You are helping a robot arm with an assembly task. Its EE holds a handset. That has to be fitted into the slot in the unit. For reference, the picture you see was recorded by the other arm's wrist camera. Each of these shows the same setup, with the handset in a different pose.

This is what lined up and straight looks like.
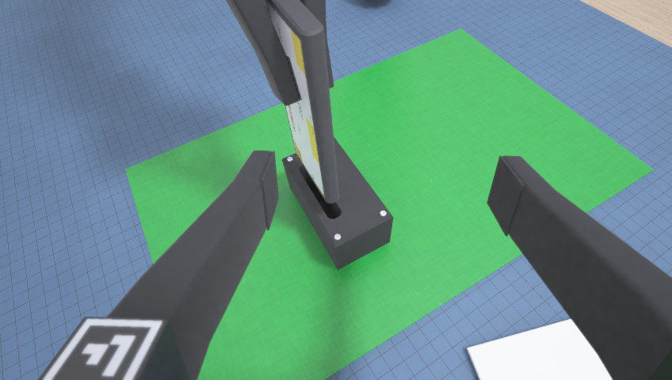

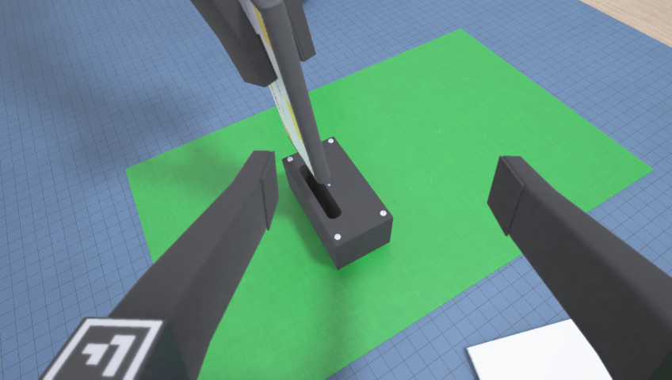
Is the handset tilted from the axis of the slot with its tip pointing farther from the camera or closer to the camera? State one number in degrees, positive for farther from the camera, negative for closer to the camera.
+2
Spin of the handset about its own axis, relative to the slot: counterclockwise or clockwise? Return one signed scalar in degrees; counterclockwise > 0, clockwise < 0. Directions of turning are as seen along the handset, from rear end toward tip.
0
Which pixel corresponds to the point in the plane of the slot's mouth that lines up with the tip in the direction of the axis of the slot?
x=312, y=180
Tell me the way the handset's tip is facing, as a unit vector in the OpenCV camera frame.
[0.13, 0.52, 0.85]

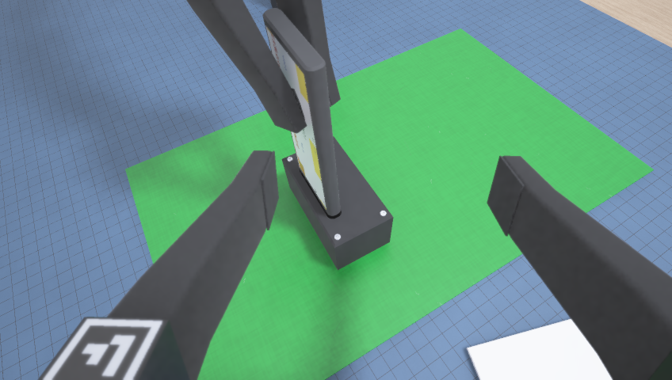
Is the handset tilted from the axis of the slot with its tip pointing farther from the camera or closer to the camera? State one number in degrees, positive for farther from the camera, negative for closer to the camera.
0
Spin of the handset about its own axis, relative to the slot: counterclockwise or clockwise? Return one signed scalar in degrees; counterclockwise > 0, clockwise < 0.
0
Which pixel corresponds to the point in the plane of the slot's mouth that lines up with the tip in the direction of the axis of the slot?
x=319, y=190
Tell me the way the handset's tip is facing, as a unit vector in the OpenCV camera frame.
[0.06, 0.56, 0.83]

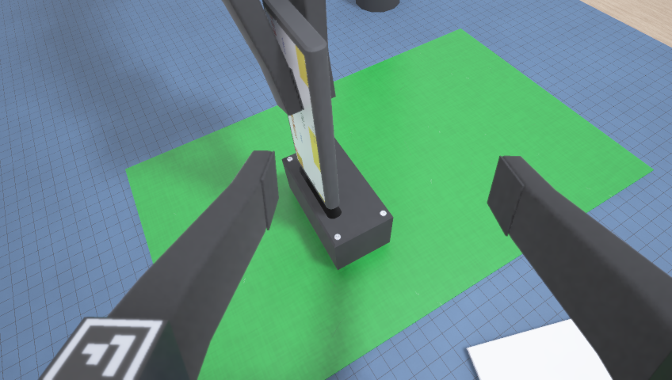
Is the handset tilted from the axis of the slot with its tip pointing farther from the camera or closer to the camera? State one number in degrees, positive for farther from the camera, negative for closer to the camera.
0
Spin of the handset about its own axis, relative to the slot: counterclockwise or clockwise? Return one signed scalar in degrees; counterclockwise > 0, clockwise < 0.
0
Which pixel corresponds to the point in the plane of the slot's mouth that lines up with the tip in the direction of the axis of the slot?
x=319, y=189
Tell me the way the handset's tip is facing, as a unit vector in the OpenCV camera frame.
[0.05, 0.56, 0.83]

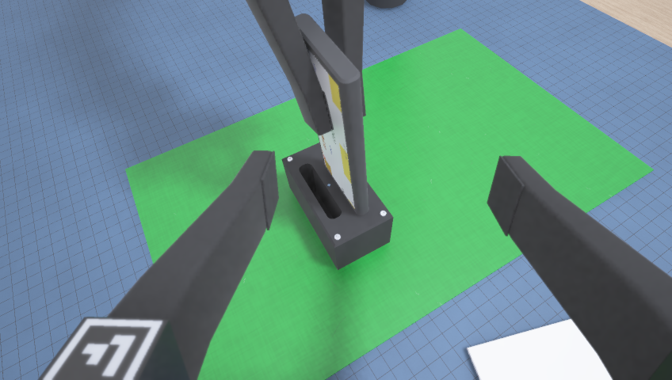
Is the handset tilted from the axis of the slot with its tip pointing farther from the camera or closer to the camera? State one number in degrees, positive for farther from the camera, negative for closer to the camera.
+3
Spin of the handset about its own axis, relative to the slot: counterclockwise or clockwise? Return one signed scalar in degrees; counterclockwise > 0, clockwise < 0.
0
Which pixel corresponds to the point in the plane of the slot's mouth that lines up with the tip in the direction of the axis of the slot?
x=346, y=188
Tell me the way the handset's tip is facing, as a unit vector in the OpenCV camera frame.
[0.10, 0.50, 0.86]

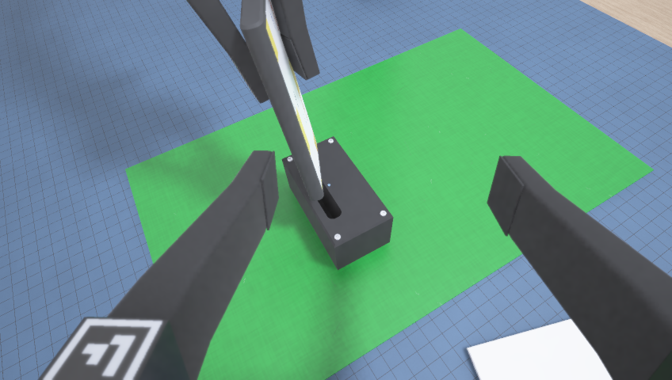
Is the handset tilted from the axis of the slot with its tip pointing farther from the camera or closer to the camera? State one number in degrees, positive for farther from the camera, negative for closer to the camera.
-4
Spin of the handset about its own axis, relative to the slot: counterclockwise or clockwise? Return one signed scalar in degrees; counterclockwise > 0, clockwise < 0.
-21
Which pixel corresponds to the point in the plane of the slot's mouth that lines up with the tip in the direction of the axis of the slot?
x=316, y=184
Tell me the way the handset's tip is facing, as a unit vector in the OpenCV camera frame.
[0.17, 0.58, 0.79]

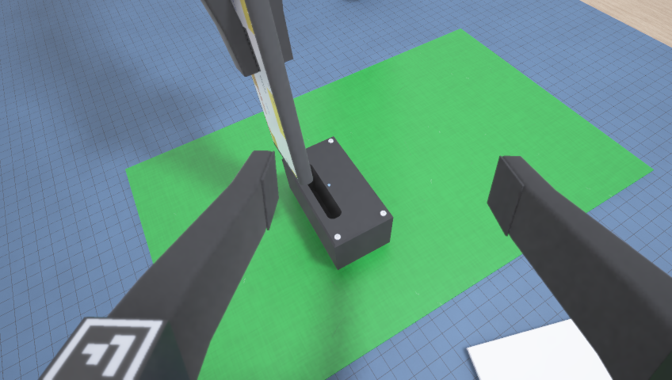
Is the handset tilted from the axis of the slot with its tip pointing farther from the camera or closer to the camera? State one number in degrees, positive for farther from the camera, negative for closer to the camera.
-7
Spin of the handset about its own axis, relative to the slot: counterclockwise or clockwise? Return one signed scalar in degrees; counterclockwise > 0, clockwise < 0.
0
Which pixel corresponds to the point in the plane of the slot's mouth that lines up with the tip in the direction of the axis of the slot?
x=297, y=180
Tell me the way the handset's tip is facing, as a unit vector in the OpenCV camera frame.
[0.11, 0.64, 0.76]

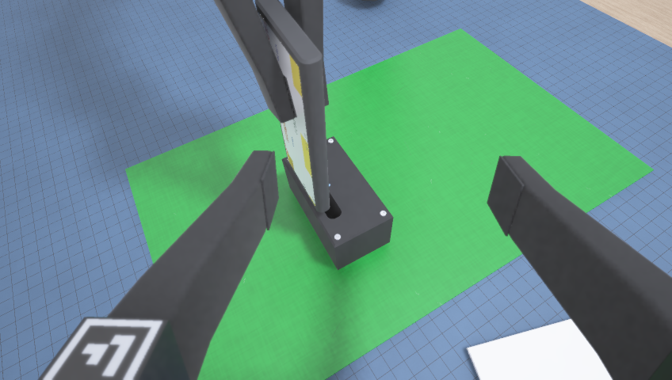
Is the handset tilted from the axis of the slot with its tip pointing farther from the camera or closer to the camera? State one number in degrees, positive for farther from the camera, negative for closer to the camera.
+2
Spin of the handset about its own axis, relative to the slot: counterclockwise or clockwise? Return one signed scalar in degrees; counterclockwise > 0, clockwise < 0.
0
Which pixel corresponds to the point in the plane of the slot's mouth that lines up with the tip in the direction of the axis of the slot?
x=310, y=192
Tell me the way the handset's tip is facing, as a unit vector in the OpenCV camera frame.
[0.01, 0.53, 0.85]
